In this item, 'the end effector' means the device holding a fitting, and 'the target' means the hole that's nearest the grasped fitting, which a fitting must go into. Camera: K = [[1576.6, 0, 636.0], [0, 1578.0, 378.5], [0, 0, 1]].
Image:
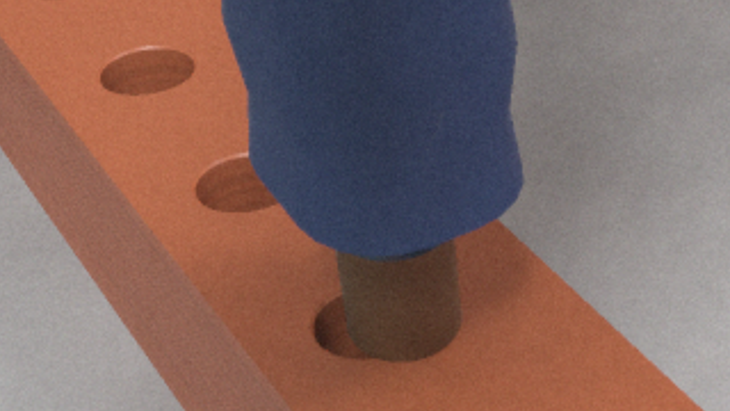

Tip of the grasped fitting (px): x=405, y=325
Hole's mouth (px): x=370, y=319
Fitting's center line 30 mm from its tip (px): x=370, y=39
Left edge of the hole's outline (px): x=312, y=328
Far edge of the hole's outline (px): x=365, y=285
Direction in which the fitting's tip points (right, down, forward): [-0.01, 0.72, 0.70]
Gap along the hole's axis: 0.4 mm
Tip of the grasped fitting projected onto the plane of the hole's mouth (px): x=405, y=328
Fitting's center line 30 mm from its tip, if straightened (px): x=362, y=29

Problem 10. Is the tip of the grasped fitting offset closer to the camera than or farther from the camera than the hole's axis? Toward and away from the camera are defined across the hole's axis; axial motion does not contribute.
Closer

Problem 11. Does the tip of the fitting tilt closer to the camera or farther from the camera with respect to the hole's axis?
Farther
